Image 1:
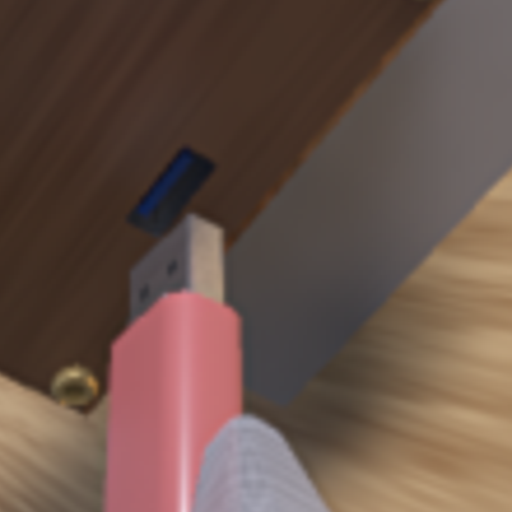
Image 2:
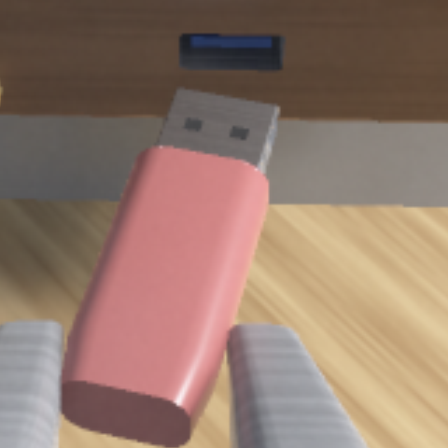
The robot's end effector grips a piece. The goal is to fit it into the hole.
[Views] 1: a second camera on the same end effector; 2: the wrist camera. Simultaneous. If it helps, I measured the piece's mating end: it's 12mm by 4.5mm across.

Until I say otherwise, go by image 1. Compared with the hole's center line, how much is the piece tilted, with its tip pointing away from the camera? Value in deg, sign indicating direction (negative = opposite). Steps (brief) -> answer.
If it were straight, the piece would be seen about 34° from end-on
It's seen about 49° from end-on
Its tail end leans 49 - 34 = 15° farther from the camera, so its tip points closer to the camera
=> -15
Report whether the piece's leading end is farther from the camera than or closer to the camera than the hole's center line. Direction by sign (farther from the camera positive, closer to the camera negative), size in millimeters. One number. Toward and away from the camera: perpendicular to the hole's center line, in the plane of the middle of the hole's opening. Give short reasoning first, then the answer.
Image 1: tip at [175, 248], hole at [171, 192]
Image 2: tip at [226, 109], hole at [231, 52]
Let g be the gap along the axis, d the offset away from image 1's camera, and s the offset to the right in image 1
s ≈ -0.1 mm
In image 1 it looks 6.4 mm out along the axis: 0.53 g + 0.85 d = 6.4
In image 2 it looks -0.9 mm across the axis (right is positive): -0.84 d + 0.55 s = -0.9
Solving: g = 10.5 mm, d = 1.0 mm
=> 1.0
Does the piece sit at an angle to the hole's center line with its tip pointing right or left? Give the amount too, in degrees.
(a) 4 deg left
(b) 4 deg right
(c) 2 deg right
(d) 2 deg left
b
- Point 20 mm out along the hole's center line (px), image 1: [180, 291]
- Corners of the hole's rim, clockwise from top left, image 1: [183, 144], [219, 164], [158, 239], [123, 220]
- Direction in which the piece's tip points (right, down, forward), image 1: [0.01, -0.86, 0.50]
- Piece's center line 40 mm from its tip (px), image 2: [135, 381]
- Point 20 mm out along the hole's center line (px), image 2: [236, 158]
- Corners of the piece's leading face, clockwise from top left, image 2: [176, 85], [279, 104], [276, 133], [176, 114]
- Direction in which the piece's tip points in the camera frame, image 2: [0.26, -0.76, 0.59]
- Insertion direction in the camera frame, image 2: [0.01, -0.72, 0.69]
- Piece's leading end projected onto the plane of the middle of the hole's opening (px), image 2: [224, 56]
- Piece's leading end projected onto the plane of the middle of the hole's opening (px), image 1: [171, 199]
